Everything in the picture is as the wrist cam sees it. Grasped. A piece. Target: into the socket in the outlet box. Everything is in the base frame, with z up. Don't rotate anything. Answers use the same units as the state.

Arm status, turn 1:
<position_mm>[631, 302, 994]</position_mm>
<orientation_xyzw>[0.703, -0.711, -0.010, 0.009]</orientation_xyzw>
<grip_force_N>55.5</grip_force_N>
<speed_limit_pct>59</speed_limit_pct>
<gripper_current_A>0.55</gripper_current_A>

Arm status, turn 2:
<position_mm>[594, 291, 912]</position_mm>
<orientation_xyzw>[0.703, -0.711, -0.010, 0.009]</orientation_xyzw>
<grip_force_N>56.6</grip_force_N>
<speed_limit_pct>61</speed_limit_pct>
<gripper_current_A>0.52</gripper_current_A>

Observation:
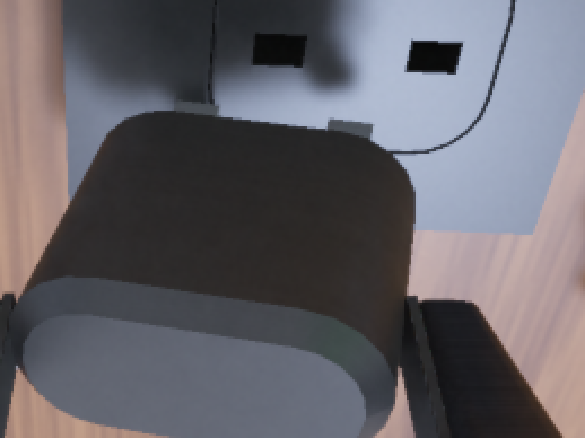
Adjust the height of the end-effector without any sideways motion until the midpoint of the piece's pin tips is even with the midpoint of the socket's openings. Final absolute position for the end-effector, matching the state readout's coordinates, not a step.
[594, 291, 908]
